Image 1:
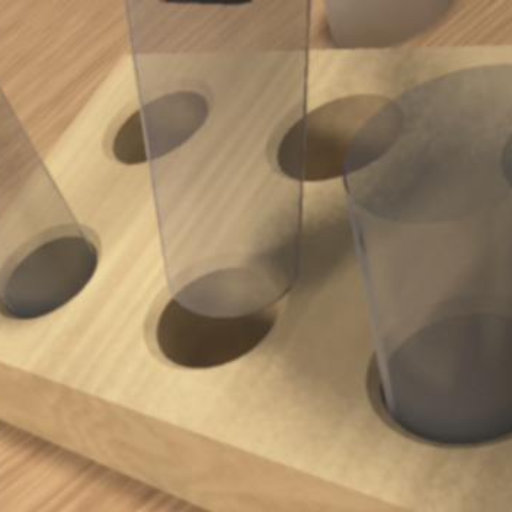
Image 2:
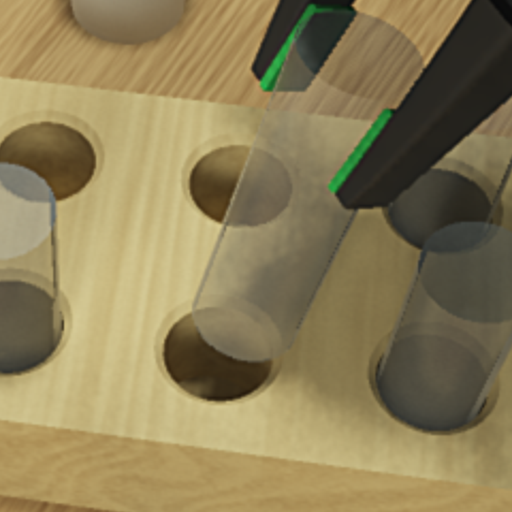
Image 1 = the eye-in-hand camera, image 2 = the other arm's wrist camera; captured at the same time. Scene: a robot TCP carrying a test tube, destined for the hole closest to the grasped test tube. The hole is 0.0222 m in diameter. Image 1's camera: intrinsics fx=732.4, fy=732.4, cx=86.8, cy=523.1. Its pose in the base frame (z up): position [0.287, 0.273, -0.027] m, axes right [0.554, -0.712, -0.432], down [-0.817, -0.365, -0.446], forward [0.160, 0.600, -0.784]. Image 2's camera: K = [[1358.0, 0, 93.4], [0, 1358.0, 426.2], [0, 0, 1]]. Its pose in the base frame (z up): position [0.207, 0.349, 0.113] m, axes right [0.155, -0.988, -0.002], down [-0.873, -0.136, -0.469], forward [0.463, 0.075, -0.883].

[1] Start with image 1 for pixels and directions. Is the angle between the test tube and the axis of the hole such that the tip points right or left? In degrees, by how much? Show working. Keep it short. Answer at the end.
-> Tip at (231, 274)
30 mm back along its center line: (221, 90)
If it were straight, that would be at (168, 111)
The difference has a component of 57.5 px right
At about 8.21 px/mm, that's 57.5 / 8.21 = 7.0 mm
Its rear end leans asin(7.0 / 30) = 13° that way, so its tip points left
So: 13° left
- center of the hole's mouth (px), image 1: (212, 309)
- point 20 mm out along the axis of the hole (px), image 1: (173, 220)
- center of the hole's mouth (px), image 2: (218, 348)
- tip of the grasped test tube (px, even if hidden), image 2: (243, 321)
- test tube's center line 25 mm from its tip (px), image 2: (281, 234)
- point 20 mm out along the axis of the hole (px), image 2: (227, 293)
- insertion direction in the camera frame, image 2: [0.00, 0.47, 0.88]
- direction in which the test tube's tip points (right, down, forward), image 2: [-0.19, 0.58, 0.80]
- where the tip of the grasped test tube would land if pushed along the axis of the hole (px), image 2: (240, 337)
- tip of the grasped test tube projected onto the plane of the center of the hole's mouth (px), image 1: (241, 299)
